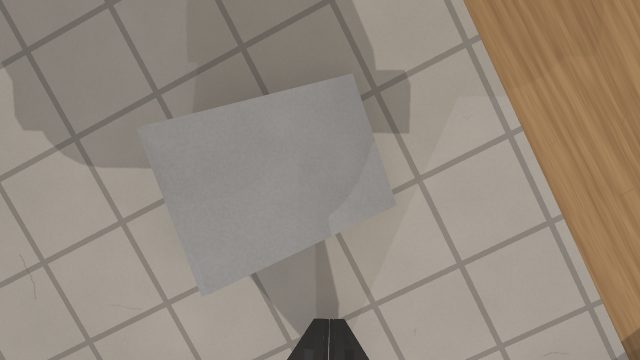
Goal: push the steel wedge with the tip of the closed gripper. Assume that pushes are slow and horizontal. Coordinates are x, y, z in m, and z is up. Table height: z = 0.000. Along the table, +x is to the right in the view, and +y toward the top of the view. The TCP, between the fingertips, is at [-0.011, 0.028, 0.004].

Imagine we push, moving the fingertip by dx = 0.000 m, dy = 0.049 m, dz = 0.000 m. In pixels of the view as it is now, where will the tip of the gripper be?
[329, 203]

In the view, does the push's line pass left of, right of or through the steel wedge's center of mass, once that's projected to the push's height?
Right of it

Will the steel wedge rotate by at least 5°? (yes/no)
yes

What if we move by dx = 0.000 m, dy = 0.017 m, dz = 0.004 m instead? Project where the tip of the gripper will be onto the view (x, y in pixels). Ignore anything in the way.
[329, 299]

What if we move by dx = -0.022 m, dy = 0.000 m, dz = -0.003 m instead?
[269, 336]

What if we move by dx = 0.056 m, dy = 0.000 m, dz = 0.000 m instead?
[491, 344]
